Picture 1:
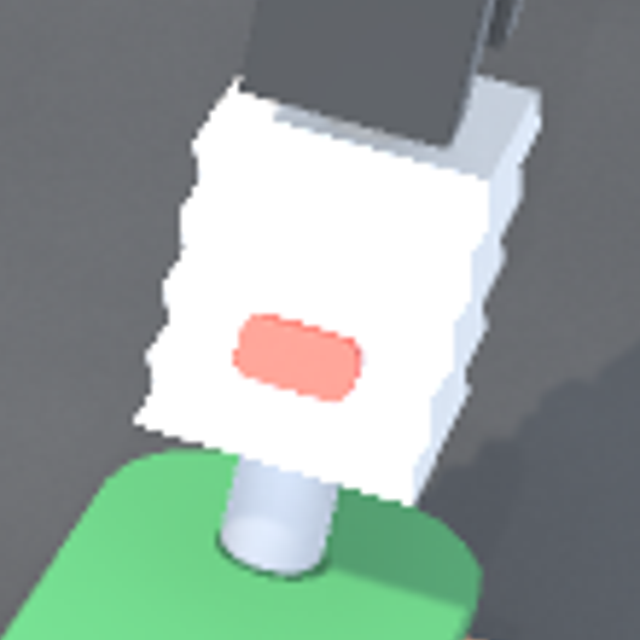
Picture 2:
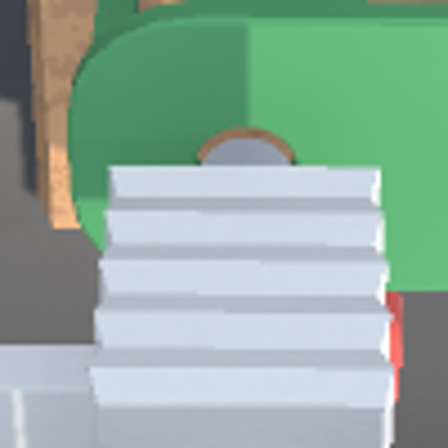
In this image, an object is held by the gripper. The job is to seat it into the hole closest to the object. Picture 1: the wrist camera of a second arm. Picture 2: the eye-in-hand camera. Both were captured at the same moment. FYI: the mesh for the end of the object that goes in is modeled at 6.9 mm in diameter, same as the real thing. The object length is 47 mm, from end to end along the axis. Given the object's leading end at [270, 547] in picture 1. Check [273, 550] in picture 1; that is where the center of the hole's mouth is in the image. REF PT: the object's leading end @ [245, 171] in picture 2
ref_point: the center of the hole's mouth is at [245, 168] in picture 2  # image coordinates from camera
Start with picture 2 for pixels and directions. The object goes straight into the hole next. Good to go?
Yes. It's lined up and straight, so slide it straight in.
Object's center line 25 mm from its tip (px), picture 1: [356, 198]
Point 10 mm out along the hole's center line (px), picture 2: [244, 259]
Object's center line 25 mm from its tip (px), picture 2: [241, 422]
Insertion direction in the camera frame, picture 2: [0.00, -0.51, 0.86]
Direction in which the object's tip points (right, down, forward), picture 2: [0.00, -0.51, 0.86]
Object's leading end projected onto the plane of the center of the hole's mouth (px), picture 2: [245, 170]
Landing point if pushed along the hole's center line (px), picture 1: [270, 549]

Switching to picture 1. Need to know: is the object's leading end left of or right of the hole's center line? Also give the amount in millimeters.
Left, 0.2 mm
